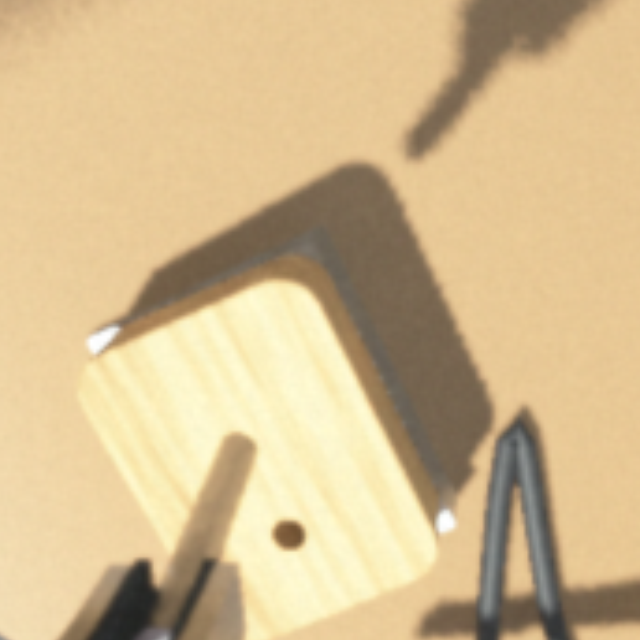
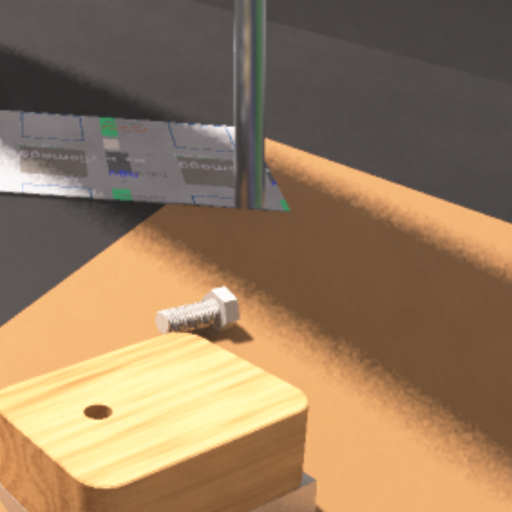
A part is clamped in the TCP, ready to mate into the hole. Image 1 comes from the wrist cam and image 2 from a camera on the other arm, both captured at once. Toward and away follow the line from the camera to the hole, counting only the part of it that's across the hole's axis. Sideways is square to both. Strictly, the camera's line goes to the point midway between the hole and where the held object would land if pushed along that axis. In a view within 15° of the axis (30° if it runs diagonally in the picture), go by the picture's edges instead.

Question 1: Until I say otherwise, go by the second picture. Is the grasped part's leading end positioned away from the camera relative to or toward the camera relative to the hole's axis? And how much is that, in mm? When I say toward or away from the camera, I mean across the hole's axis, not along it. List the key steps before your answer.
The second picture: tip at (249, 204), hole at (98, 411)
The first picture: tip at (238, 450), hole at (289, 535)
Let g be the gap along the axis, d the offset away from the second picture's camera, and s the offset to the right in the second picture
s ≈ 34.0 mm
In the second picture it looks 46.3 mm out along the axis: 0.86 g + 0.52 d - 0.05 s = 46.3
In the first picture it looks -11.7 mm across the axis (right is positive): -1.0 d - 0.05 s = -11.7
Solving: g = 49.8 mm, d = 10.0 mm
Final answer: away, 10.0 mm
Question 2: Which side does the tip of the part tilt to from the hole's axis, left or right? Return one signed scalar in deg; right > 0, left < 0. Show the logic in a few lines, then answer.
Tip at (249, 204)
30 mm back along its center line: (249, 70)
If it were straight, that would be at (256, 70)
The difference has a component of 7.3 px left
At about 4.86 px/mm, that's 7.3 / 4.86 = 1.5 mm
Its tail end leans asin(1.5 / 30) = 3° that way, so its tip points right
Final answer: 3
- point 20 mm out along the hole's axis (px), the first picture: (276, 574)
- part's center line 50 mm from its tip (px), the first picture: (182, 593)
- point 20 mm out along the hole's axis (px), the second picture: (97, 338)
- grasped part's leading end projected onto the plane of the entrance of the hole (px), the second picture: (239, 397)
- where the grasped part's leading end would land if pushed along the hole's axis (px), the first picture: (277, 365)
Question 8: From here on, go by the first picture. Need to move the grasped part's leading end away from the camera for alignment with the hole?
yes
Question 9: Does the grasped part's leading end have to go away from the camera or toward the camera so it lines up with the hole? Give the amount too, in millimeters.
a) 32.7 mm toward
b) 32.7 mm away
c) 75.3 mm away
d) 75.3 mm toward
b
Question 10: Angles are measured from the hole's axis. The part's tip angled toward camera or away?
toward
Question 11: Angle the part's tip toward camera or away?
away
